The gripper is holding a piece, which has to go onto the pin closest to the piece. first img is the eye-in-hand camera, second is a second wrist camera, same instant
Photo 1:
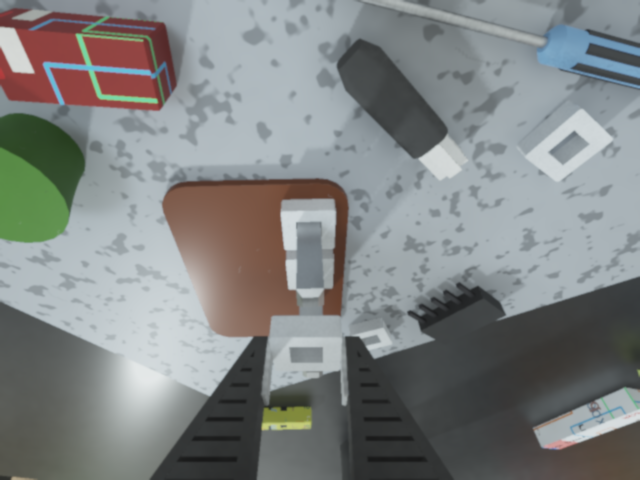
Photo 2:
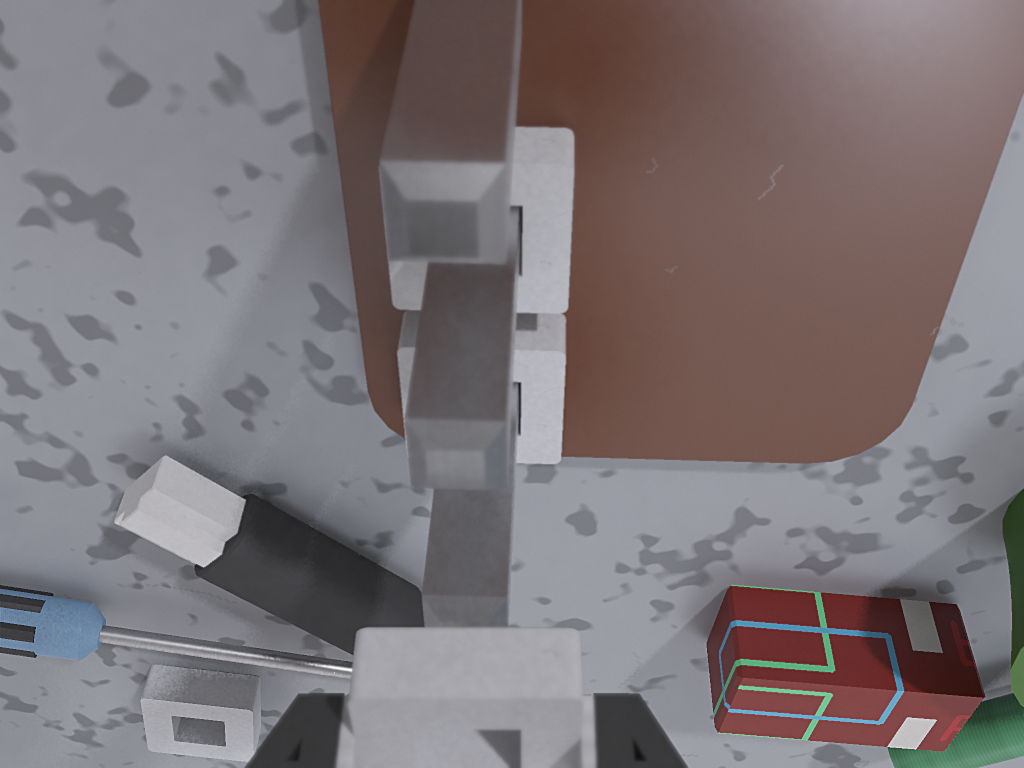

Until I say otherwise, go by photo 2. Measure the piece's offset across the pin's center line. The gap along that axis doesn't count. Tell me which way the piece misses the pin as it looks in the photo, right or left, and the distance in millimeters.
Right, 1.0 millimeters

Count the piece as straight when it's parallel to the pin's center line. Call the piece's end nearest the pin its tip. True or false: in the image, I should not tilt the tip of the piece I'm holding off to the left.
True

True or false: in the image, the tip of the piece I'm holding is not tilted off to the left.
False

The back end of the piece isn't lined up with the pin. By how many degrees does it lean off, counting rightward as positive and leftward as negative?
+2°

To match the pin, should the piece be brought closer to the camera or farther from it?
Farther
